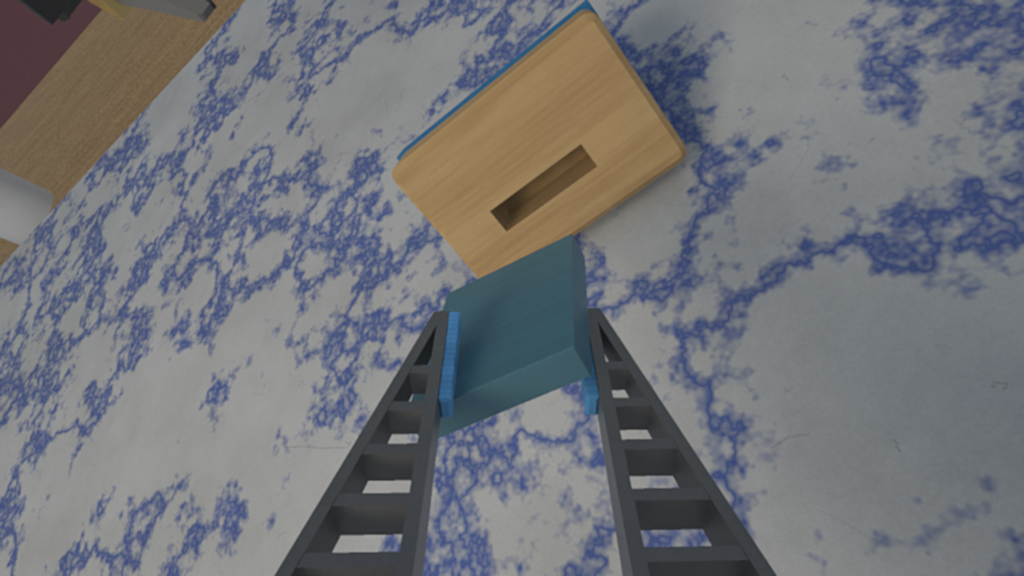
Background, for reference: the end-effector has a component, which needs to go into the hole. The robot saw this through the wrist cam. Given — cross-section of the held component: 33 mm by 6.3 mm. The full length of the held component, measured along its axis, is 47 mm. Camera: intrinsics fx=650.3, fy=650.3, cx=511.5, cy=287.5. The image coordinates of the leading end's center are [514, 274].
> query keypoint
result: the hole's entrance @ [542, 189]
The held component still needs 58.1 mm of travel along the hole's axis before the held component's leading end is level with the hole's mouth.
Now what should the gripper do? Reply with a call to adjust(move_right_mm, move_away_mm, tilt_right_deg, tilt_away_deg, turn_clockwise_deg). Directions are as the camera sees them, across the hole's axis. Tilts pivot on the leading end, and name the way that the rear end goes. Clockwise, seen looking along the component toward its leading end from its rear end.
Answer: adjust(6.2, -2.9, 2, -1, -8)
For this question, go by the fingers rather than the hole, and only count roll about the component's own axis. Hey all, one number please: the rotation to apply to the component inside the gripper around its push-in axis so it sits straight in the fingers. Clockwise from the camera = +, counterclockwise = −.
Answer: 28°
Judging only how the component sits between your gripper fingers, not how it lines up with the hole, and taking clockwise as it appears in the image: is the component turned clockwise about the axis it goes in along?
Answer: No
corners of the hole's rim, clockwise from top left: [489, 211], [580, 143], [597, 166], [506, 231]
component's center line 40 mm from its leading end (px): [499, 373]
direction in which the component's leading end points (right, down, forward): [0.07, -0.46, 0.89]
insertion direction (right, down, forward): [0.04, -0.44, 0.90]
